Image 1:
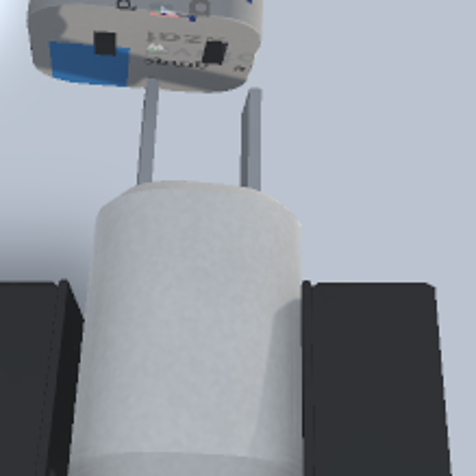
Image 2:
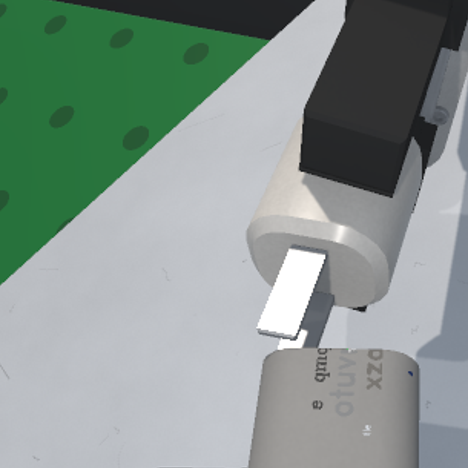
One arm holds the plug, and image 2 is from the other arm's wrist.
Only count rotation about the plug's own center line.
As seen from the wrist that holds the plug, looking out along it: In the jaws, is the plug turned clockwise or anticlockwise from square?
clockwise

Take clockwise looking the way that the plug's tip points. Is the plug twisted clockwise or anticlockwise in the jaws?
clockwise

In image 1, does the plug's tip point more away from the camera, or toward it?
away

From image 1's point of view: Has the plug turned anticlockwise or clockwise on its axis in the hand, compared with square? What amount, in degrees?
clockwise, 10.7°

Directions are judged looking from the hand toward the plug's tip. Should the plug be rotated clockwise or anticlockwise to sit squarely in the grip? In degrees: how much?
anticlockwise, 10.7°
